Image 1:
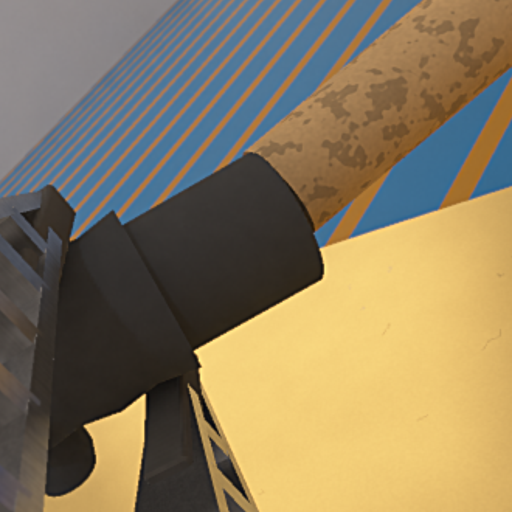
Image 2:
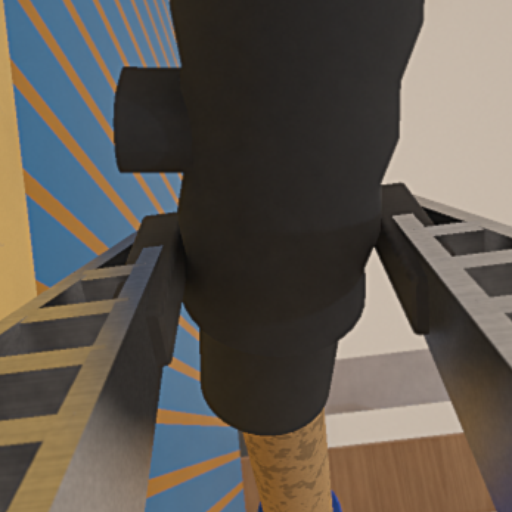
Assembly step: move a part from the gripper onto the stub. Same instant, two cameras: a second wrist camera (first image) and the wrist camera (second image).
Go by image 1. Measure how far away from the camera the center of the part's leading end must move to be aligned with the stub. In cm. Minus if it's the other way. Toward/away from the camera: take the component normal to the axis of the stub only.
0.3

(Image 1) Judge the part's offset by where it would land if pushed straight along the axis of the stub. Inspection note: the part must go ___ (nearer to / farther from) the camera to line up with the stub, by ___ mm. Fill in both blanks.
Farther from, 3 mm

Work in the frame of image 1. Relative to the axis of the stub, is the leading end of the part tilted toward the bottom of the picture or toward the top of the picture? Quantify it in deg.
Down, 11°

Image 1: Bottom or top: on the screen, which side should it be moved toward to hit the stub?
top

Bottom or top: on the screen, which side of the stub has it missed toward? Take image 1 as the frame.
bottom

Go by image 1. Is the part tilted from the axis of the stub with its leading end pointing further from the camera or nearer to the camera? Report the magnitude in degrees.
Nearer, 1°

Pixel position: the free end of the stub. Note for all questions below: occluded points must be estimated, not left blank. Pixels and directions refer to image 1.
(277, 193)

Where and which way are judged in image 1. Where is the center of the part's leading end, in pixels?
(285, 216)

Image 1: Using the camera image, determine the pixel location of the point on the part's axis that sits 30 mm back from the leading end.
(117, 310)

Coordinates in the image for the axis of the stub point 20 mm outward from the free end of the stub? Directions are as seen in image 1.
(182, 274)

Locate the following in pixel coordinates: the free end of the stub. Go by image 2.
(273, 363)

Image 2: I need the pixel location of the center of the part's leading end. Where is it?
(264, 379)

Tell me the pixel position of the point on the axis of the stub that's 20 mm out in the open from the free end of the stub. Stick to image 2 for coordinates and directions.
(261, 293)

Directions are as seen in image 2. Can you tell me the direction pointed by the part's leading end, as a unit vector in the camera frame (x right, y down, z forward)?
[-0.04, 0.81, 0.59]

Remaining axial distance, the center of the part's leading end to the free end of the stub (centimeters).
0.2 cm

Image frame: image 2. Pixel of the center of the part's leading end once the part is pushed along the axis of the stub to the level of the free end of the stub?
(266, 386)

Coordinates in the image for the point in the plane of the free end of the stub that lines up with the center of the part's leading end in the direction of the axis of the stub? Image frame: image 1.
(296, 207)

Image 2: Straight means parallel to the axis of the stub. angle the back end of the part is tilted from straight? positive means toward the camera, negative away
-5°

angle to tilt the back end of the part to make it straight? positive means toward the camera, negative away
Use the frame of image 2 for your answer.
+5°
